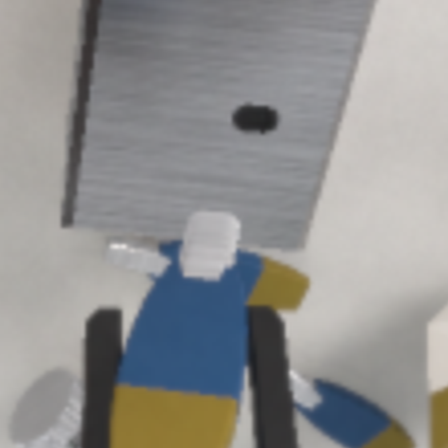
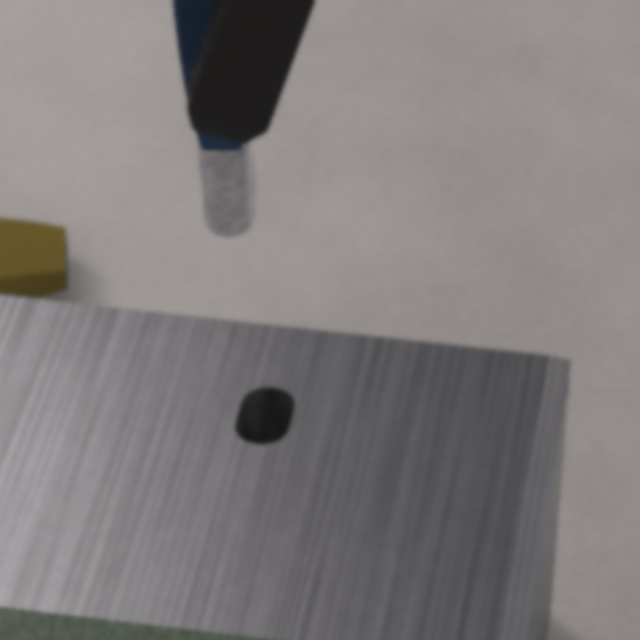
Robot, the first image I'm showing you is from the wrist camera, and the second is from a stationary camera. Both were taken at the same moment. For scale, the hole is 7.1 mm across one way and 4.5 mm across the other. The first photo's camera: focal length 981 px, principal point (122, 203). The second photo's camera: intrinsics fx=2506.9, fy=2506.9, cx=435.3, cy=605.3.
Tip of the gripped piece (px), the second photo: (229, 205)
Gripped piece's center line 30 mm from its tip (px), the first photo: (177, 398)
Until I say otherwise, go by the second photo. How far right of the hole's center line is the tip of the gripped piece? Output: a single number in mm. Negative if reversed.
-2
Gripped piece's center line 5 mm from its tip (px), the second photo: (226, 158)
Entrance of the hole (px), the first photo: (255, 119)
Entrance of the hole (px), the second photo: (265, 415)
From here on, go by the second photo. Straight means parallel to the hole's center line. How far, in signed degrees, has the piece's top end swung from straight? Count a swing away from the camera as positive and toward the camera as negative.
-12°
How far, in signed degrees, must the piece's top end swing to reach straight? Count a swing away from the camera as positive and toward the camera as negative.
+12°
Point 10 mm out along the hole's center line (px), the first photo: (265, 154)
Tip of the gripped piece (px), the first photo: (214, 223)
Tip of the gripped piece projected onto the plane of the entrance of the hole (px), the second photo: (243, 489)
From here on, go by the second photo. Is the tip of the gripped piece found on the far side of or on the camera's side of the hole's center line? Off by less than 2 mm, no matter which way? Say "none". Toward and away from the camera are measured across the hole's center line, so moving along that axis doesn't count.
Camera's side
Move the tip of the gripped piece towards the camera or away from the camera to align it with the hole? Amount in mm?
Away, 9 mm
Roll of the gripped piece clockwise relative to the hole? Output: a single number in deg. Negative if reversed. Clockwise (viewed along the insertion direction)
-9
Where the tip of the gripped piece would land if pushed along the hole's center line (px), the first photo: (195, 112)
